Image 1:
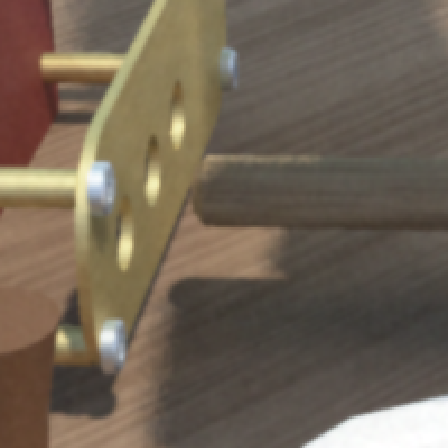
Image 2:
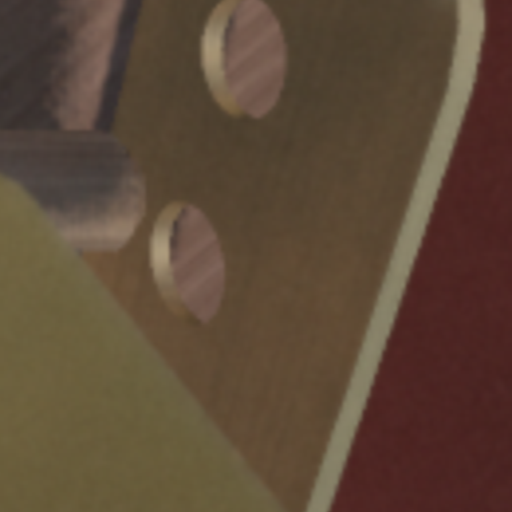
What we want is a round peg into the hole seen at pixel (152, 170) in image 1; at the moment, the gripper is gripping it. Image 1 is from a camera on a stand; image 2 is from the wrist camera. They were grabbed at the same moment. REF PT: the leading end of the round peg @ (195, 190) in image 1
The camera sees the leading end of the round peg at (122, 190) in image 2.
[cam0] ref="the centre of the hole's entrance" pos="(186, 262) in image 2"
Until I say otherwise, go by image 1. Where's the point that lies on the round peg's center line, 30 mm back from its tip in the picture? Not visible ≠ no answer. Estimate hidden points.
(413, 194)
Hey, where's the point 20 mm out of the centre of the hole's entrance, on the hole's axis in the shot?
(294, 172)
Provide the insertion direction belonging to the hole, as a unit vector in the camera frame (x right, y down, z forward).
[-0.99, -0.01, 0.10]
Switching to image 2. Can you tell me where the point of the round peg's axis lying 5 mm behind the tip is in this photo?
(64, 189)
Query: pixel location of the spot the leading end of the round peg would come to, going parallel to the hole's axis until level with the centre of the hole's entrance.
(209, 191)
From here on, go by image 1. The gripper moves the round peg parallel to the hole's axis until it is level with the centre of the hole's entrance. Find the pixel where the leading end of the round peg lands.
(142, 189)
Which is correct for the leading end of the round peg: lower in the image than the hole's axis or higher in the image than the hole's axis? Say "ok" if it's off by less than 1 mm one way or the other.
Lower
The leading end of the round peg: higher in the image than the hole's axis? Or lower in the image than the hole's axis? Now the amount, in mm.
Lower, 2.7 mm
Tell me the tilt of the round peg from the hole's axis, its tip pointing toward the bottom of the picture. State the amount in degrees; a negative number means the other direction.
0
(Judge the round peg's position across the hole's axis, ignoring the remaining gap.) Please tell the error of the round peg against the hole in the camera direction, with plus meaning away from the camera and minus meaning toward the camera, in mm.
-6.7 mm
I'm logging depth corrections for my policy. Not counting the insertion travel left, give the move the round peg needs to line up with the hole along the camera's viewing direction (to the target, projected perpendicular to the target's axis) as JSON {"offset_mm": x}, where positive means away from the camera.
{"offset_mm": 6.7}
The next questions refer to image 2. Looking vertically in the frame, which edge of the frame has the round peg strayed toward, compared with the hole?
The top edge
